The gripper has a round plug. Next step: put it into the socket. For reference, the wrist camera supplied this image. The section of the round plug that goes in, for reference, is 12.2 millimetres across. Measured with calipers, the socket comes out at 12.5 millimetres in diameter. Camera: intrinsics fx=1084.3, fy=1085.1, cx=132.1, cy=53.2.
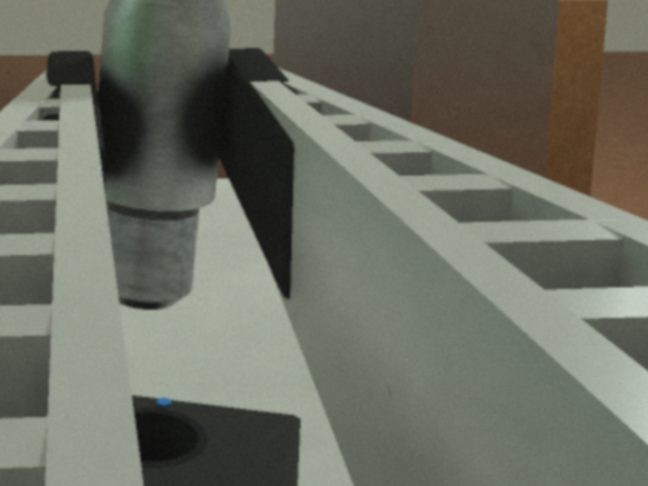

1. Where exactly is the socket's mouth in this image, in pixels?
(150, 436)

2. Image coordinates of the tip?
(143, 296)

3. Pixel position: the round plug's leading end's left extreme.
(110, 293)

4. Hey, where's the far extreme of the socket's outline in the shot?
(150, 412)

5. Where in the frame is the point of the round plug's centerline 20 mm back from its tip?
(156, 145)

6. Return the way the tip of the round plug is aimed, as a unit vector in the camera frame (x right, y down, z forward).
[-0.08, 0.98, 0.16]

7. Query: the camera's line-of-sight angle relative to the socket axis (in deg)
61

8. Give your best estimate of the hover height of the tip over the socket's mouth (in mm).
19.4

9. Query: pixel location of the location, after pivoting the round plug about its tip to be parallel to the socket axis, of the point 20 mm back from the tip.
(146, 145)

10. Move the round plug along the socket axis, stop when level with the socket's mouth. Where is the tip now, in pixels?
(141, 436)

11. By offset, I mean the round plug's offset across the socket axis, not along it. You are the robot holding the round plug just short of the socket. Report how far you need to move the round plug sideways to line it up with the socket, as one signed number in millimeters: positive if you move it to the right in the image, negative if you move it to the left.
+1.2 mm

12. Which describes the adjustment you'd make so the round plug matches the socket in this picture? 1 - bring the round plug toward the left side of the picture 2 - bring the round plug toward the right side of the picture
2

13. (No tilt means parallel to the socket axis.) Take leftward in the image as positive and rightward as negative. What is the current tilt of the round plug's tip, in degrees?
4°

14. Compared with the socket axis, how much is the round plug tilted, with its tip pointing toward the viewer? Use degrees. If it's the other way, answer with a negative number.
1
